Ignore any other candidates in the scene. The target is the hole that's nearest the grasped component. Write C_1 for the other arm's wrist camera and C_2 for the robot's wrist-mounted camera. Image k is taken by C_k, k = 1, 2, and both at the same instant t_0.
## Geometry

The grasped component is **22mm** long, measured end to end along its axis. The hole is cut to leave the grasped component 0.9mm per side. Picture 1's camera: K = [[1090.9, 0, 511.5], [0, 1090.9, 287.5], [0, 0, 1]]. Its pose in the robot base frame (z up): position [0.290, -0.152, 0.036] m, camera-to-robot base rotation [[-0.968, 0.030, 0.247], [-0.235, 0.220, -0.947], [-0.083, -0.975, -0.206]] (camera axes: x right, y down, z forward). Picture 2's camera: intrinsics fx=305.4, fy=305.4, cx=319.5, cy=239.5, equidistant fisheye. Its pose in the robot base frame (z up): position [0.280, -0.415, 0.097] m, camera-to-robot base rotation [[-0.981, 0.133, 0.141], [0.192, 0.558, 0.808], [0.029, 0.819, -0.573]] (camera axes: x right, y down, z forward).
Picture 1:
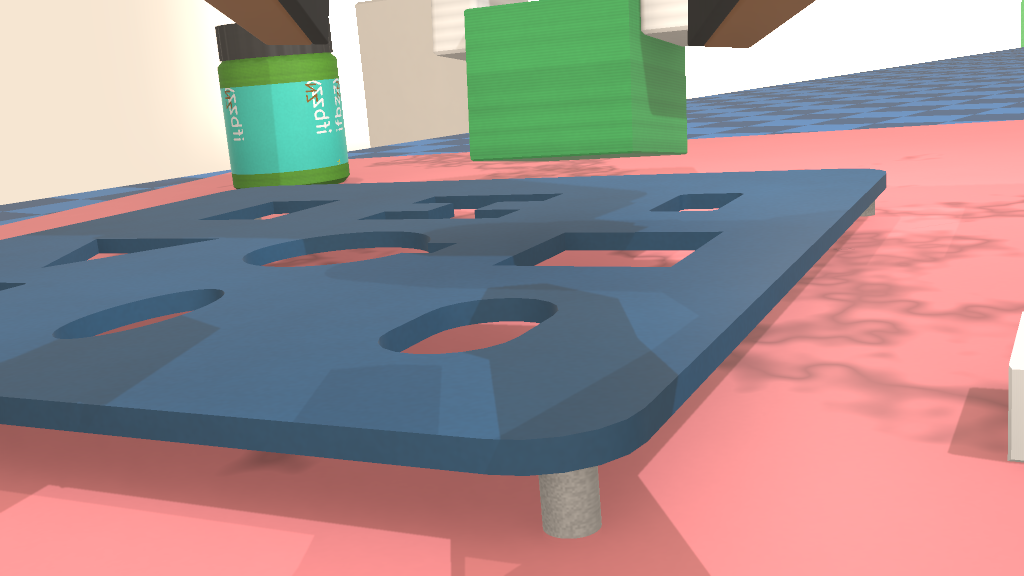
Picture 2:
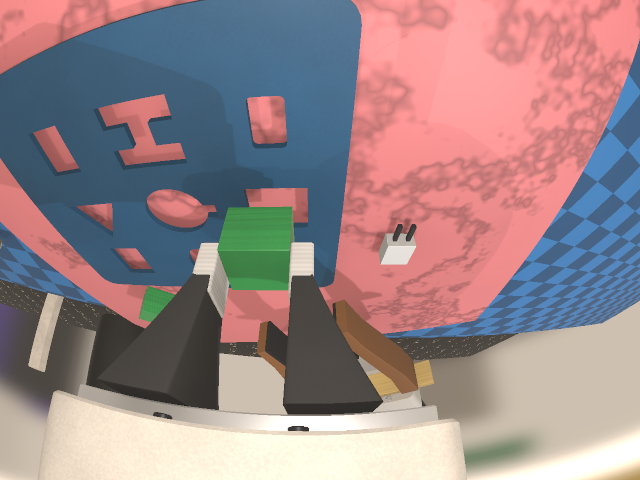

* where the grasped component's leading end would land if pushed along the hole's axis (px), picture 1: [588, 244]
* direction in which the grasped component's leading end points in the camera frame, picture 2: [-0.02, -0.74, 0.67]
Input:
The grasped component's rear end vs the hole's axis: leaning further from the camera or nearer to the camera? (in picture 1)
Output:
further
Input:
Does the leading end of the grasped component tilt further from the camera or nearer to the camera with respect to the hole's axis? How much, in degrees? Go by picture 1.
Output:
7 degrees nearer
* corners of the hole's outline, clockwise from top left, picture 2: [243, 189], [307, 187], [308, 227], [253, 228]
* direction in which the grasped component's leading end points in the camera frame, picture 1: [0.04, 0.99, 0.09]
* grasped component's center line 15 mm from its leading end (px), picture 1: [579, 59]
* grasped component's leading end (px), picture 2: [263, 229]
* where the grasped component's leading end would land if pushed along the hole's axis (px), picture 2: [266, 205]
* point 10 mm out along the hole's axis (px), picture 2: [276, 226]
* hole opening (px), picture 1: [611, 248]
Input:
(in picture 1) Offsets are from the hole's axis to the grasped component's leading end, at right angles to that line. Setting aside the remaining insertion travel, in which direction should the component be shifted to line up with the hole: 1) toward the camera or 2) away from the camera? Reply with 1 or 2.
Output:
1
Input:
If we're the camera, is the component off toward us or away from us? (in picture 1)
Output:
away from us
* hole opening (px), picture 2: [277, 209]
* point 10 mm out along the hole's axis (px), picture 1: [607, 182]
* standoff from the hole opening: 14 mm
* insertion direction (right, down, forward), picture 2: [-0.03, -0.82, 0.57]
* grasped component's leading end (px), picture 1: [582, 157]
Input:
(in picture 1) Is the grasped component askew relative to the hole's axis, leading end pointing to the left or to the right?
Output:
left
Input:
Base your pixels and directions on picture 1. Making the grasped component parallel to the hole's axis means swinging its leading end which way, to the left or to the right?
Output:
right
